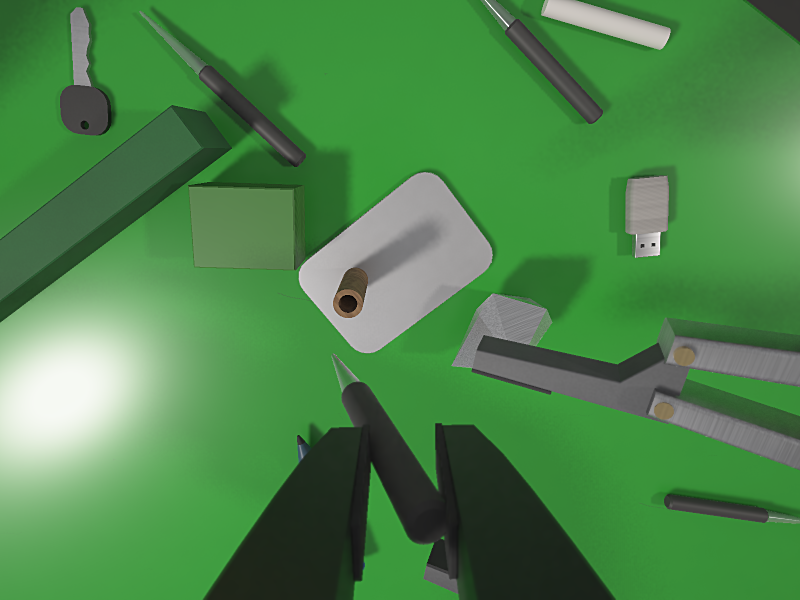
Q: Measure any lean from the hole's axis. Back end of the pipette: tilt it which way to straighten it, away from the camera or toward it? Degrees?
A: Away from the camera, 8°
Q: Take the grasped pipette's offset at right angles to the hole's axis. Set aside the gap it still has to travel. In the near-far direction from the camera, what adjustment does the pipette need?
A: Move it nearer the camera.
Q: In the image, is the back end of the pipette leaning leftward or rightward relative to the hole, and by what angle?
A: Rightward, 14°
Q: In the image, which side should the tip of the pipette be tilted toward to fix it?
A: Right
